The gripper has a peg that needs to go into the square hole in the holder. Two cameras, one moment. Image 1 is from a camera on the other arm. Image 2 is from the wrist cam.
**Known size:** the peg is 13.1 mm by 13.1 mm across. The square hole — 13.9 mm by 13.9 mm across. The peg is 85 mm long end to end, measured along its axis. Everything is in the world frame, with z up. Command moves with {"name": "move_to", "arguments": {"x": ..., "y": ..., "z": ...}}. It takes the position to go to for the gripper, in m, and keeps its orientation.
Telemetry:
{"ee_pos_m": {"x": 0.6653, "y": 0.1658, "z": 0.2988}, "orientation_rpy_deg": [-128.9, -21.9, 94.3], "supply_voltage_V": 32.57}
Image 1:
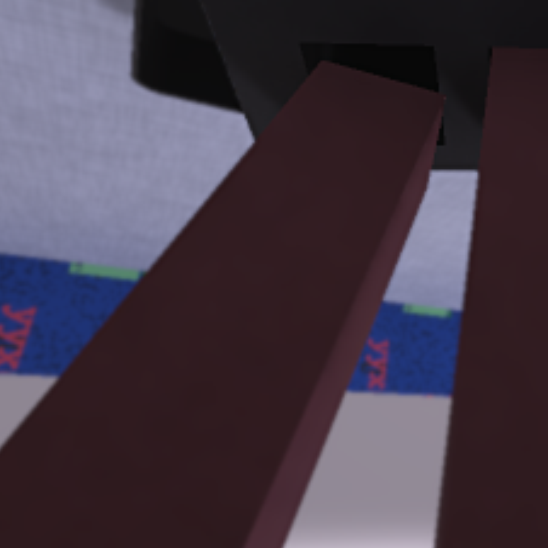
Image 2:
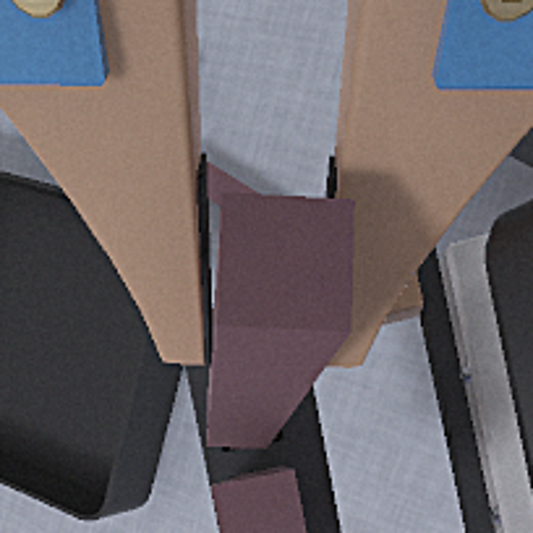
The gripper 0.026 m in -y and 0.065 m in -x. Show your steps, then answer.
Now at {"x": 0.6653, "y": 0.1658, "z": 0.2988}
Move by {"x": -0.0650, "y": -0.0260, "z": 0.0000}
x: 0.6653 - 0.0650 = 0.6003
y: 0.1658 - 0.0260 = 0.1398
z: 0.2988 + 0.0000 = 0.2988
Answer: {"name": "move_to", "arguments": {"x": 0.6003, "y": 0.1398, "z": 0.2988}}
